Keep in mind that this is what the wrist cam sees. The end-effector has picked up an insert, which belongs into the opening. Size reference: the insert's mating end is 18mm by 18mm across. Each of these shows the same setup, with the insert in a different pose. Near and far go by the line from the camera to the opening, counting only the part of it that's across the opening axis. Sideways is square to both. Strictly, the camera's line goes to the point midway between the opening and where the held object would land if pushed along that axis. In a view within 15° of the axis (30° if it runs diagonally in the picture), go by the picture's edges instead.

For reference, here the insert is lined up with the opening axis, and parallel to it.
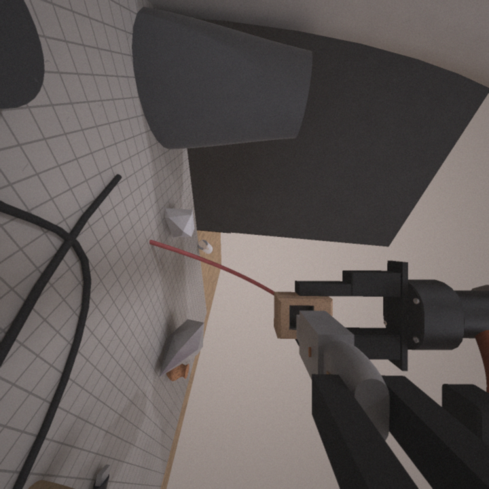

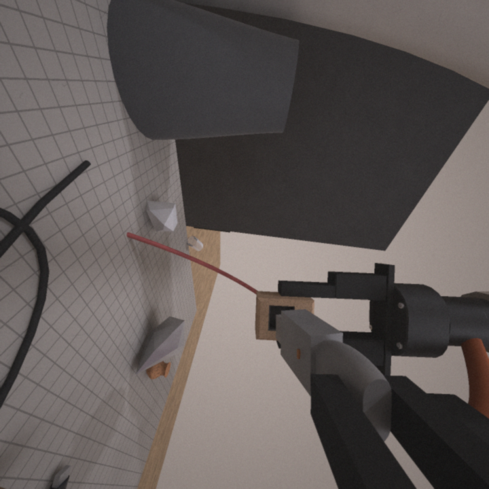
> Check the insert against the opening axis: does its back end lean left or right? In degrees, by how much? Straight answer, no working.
Right, 12 degrees
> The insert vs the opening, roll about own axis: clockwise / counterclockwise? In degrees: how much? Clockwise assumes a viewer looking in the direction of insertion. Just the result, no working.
Counterclockwise, 2 degrees
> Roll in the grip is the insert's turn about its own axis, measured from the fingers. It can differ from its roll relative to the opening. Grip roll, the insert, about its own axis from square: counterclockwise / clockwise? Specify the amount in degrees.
0 degrees
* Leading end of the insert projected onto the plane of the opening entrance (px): (283, 318)
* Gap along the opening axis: 13.1 mm

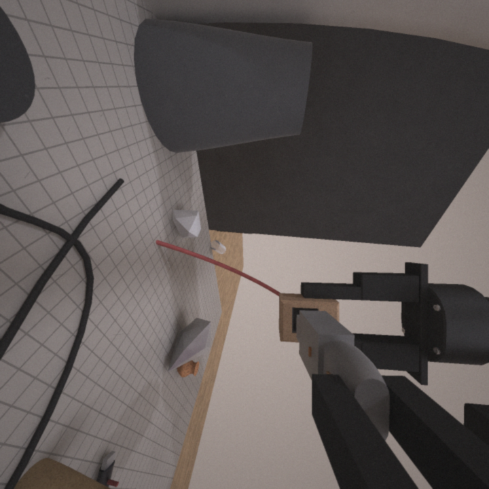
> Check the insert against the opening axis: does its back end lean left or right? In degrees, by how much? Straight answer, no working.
Right, 6 degrees
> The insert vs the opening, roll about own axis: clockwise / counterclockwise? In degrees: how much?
Clockwise, 1 degree
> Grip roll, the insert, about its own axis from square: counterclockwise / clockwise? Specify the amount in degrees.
Clockwise, 1 degree
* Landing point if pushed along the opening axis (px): (305, 320)
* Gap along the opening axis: 10.9 mm

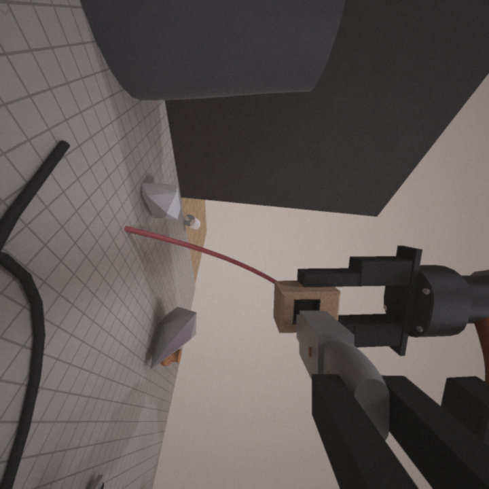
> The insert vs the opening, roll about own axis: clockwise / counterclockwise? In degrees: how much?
0 degrees
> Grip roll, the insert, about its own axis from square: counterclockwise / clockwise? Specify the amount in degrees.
0 degrees
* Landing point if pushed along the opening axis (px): (305, 322)
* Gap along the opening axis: 4.2 mm

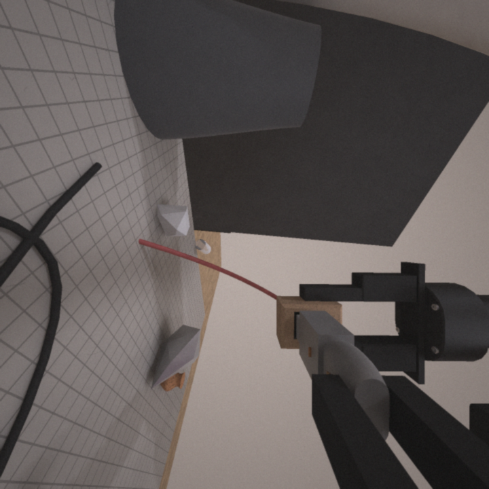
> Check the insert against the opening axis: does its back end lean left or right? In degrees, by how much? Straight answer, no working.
0 degrees
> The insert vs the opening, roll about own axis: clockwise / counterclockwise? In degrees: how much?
0 degrees
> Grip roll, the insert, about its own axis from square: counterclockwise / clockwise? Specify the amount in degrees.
0 degrees
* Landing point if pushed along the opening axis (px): (307, 325)
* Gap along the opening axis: 0.2 mm

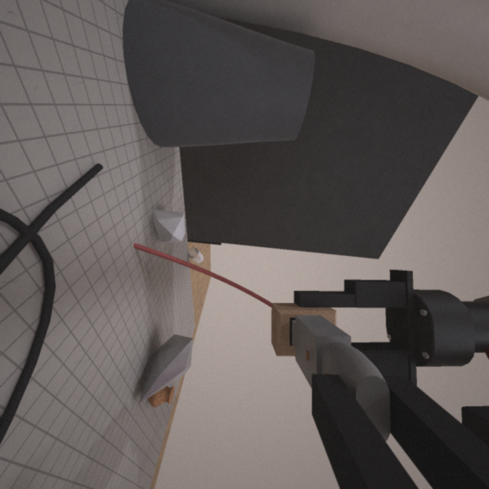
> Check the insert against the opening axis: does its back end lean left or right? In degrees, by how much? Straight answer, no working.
0 degrees
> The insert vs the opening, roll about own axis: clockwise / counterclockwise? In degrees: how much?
0 degrees
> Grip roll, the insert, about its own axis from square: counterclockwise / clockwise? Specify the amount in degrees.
Clockwise, 1 degree
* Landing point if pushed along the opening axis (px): (302, 331)
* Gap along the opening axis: 0.5 mm

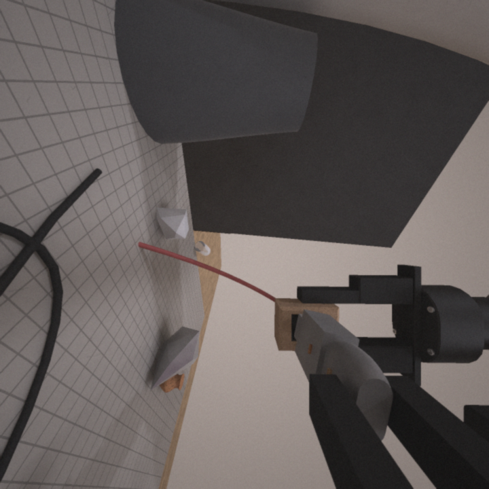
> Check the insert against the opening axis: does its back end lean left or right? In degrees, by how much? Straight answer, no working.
0 degrees
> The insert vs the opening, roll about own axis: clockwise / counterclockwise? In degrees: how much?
Clockwise, 12 degrees
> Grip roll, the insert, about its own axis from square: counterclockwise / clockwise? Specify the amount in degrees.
Clockwise, 12 degrees
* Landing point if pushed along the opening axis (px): (306, 325)
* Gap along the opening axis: 2.2 mm

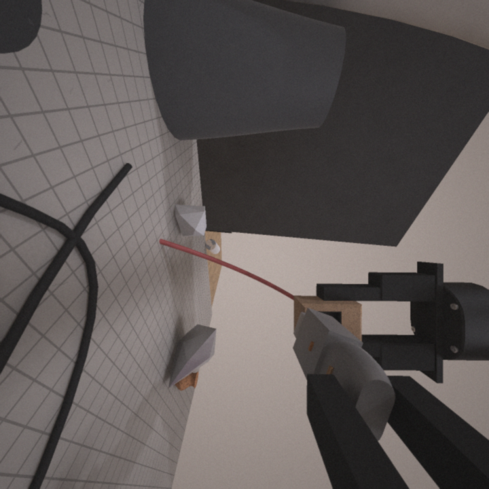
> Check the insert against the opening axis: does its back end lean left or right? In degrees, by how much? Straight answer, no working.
0 degrees
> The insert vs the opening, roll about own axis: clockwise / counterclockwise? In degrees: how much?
Clockwise, 20 degrees
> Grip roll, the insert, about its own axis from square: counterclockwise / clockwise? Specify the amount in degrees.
Clockwise, 20 degrees
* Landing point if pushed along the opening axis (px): (307, 325)
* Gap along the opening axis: 1.6 mm
